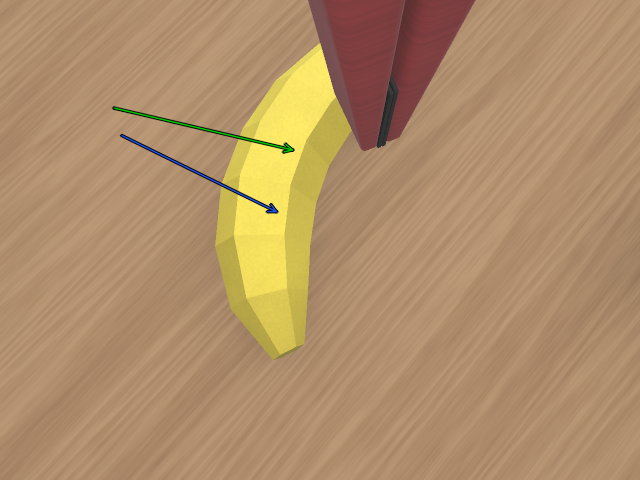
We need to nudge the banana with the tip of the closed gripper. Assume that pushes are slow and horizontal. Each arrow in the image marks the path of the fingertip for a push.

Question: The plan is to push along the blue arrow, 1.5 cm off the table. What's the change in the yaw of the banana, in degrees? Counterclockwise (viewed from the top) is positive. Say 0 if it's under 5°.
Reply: 24
